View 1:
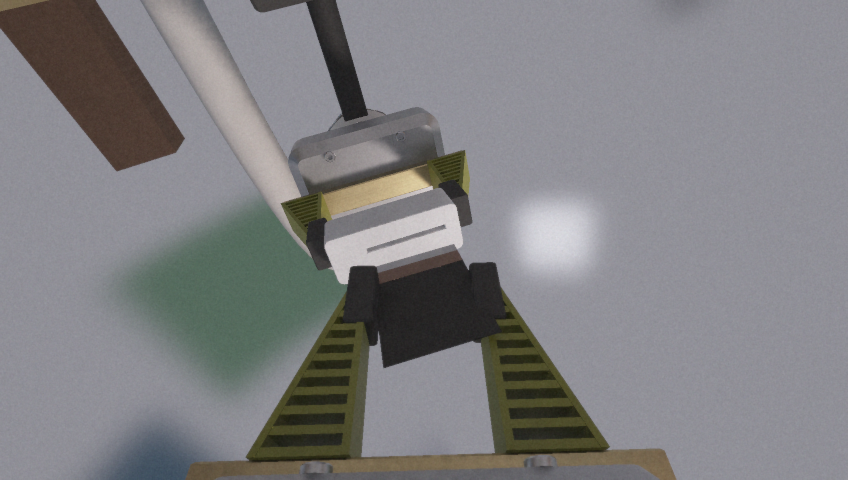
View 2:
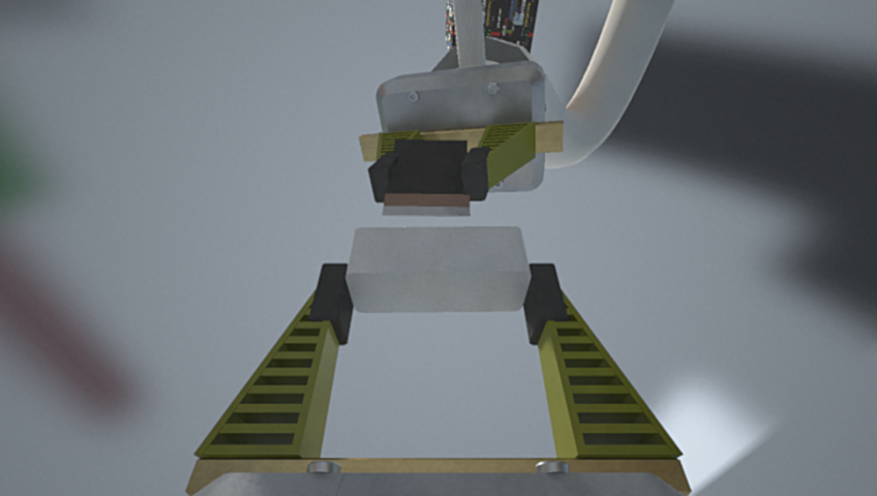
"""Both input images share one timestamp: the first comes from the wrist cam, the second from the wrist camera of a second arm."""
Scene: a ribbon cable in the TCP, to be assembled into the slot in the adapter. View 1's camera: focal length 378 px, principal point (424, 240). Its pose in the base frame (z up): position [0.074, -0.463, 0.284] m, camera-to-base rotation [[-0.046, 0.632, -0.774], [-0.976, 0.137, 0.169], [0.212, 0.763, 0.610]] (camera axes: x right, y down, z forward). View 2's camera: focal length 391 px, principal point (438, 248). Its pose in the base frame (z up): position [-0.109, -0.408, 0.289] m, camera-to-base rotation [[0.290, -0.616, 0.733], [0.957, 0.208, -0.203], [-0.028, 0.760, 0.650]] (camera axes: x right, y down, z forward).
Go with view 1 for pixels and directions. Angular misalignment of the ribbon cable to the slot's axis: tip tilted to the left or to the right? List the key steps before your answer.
Tip at (412, 256)
30 mm back along its center line: (432, 316)
If it were straight, that would be at (436, 315)
The difference has a component of 4.5 px to the left
At about 4.03 px/mm, that's 4.5 / 4.03 = 1.1 mm
Its back end leans asin(1.1 / 30) = 2° that way, so its tip points to the right
=> Right

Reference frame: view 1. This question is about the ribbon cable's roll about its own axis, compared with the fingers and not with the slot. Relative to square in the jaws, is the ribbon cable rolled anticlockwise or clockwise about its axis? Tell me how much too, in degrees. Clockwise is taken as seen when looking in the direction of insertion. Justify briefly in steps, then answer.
Across its tip, its midline runs from (372, 268) to (452, 245)
Square in the fingers, that would run from (371, 261) to (453, 251)
So it's rolled about 11° anticlockwise
=> Anticlockwise, 11 deg

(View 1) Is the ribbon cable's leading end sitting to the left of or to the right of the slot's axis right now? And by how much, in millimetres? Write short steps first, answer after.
Tip at (412, 256), slot at (406, 238)
Gap along the axis ≈ 12.5 mm
Pushed straight in, it lands at (405, 238)
Its miss has a component of 0.6 px to the left
Scale that way ≈ 2.89 px/mm
Offset = 0.6 / 2.89 = 0.2 mm
=> Left, 0.2 mm
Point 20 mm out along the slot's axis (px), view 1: (418, 268)
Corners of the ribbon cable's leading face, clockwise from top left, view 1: (372, 267), (452, 244), (452, 245), (373, 268)
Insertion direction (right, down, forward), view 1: [-0.22, -0.45, 0.86]
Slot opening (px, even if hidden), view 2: (424, 245)
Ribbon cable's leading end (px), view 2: (426, 215)
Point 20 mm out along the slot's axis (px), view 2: (425, 199)
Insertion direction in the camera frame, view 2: [0.01, 0.75, -0.66]
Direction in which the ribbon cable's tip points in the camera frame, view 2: [-0.03, 0.75, -0.66]
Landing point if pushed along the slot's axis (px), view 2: (425, 245)
